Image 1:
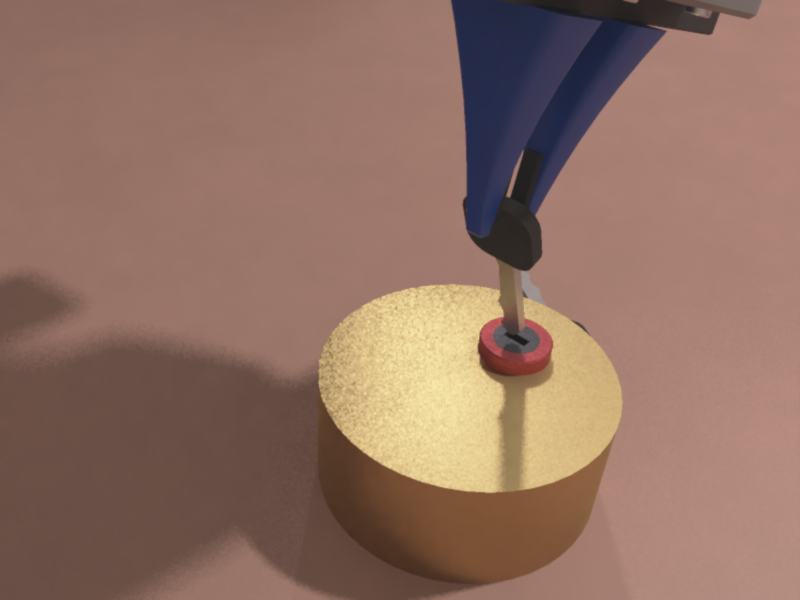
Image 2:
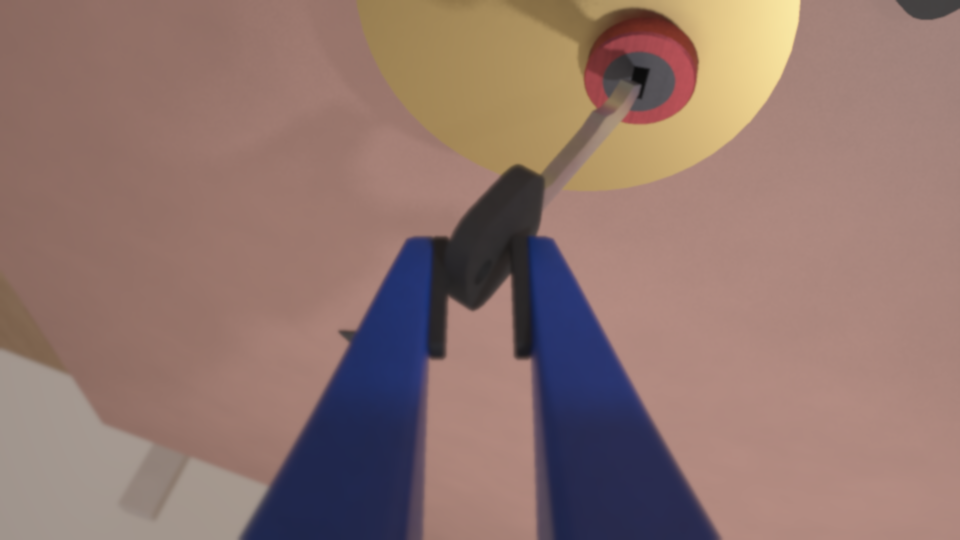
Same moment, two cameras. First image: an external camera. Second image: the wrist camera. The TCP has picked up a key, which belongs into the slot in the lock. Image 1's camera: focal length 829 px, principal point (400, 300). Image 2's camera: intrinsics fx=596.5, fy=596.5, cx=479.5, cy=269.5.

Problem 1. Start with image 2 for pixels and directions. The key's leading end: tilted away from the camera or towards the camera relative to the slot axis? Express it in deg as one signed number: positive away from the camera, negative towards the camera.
0

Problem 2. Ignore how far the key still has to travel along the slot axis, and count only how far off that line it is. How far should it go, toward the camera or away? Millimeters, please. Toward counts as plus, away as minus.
-1 mm

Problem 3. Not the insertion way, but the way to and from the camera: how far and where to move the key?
1 mm farther from the camera

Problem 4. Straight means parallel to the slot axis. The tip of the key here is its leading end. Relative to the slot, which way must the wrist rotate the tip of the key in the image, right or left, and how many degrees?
Left, 21 degrees

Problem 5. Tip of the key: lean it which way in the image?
Left

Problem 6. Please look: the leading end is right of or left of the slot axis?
Left

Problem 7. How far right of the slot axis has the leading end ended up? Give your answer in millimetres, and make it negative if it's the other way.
-1

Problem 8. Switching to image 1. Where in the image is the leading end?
(513, 330)

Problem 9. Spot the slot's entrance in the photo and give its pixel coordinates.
(516, 338)

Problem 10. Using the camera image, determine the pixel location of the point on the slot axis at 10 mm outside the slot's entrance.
(522, 307)

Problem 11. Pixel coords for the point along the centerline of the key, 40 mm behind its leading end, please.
(502, 228)

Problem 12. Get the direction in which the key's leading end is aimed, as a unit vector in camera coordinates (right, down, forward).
[0.17, 0.59, 0.79]

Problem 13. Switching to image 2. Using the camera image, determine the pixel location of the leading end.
(633, 86)

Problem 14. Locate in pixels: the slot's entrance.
(638, 82)

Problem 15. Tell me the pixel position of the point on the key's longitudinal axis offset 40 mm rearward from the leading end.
(496, 240)

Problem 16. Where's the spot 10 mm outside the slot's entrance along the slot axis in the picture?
(630, 120)

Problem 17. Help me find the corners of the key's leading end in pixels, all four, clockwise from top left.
(627, 79), (640, 84), (638, 93), (625, 88)

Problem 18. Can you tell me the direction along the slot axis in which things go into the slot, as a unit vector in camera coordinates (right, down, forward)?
[0.27, -0.80, 0.54]

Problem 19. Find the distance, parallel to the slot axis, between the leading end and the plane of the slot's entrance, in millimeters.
3 mm

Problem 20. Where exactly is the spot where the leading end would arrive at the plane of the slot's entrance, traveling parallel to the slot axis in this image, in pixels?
(634, 77)

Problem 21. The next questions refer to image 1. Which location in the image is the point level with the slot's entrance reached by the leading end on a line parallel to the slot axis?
(511, 337)
